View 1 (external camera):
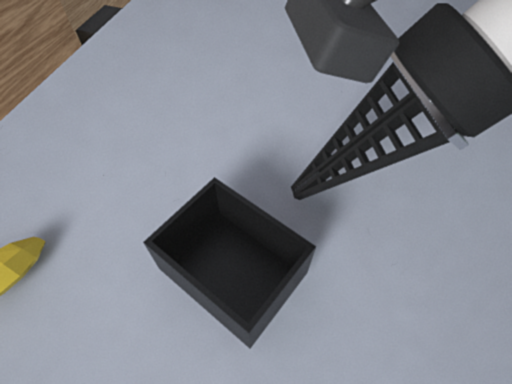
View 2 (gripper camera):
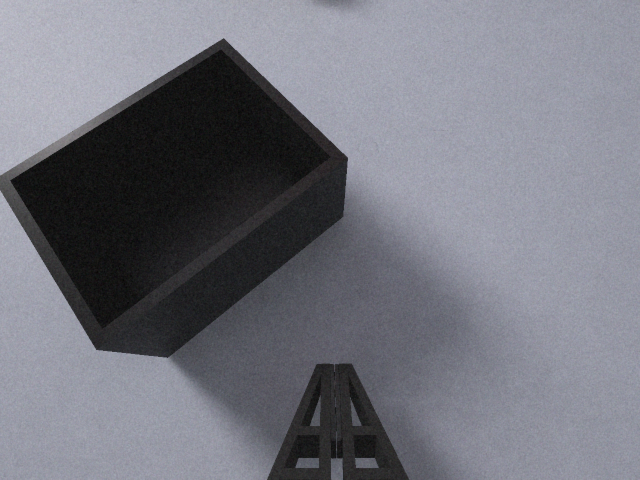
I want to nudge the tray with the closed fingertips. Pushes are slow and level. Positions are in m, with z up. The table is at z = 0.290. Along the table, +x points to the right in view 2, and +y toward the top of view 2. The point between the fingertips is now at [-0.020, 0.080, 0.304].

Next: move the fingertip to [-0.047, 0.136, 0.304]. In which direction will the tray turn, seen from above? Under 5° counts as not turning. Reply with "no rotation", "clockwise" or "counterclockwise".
counterclockwise
